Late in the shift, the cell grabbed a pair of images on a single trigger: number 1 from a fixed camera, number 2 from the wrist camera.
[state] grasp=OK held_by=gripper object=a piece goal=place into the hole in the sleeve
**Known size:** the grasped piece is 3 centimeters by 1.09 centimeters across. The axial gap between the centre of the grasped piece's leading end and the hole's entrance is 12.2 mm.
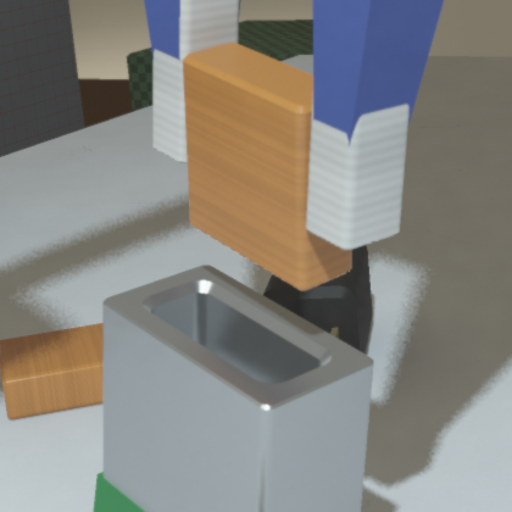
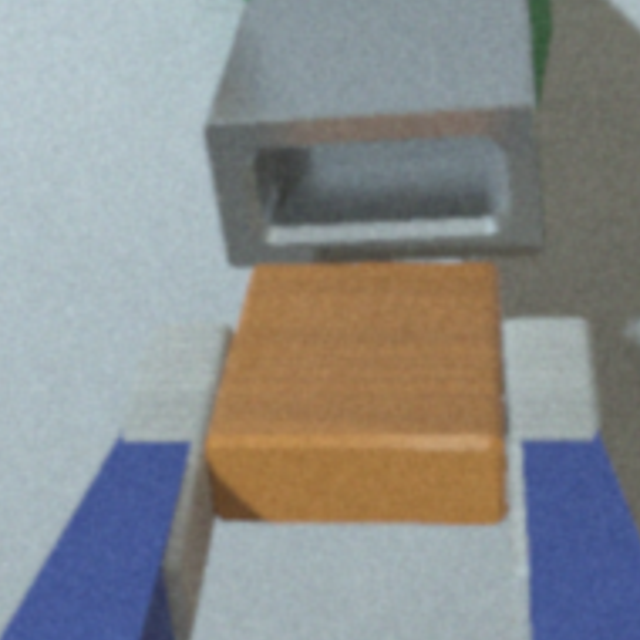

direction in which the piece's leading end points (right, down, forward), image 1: [0.01, 0.91, 0.42]
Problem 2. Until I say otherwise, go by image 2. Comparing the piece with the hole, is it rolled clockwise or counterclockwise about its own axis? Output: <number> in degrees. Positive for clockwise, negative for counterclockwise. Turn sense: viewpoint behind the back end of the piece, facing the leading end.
+3
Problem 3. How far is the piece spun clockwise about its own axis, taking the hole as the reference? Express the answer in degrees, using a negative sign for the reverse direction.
+3
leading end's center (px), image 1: x=268, y=248
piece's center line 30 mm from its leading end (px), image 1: x=264, y=74
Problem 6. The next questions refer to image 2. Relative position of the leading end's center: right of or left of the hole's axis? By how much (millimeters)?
right, 1.6 mm
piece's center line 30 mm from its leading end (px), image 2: x=355, y=483
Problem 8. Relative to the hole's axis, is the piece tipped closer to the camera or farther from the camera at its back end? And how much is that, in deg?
closer, 4°
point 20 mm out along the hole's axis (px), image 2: x=362, y=297
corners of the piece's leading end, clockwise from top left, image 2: x=258, y=266, x=492, y=264, x=494, y=330, x=264, y=330
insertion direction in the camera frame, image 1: [-0.05, 0.92, 0.38]
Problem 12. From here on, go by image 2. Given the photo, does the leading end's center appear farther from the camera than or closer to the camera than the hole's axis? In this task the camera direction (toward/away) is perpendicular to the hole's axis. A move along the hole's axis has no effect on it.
farther
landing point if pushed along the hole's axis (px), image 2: x=383, y=234
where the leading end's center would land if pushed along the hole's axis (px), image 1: x=264, y=315
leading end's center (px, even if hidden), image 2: x=376, y=298
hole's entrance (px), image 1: x=234, y=328
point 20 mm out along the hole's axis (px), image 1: x=239, y=215
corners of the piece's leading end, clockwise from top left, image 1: x=193, y=226, x=237, y=210, x=348, y=272, x=302, y=291
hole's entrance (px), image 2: x=375, y=190
